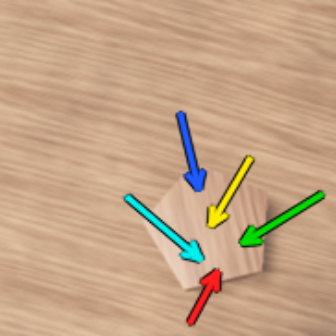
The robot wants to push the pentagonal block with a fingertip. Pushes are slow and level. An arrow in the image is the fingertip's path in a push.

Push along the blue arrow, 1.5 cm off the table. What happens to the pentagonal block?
It slides along with almost no turn.

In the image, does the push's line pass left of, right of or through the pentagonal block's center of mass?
Through it

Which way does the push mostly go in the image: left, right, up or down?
down
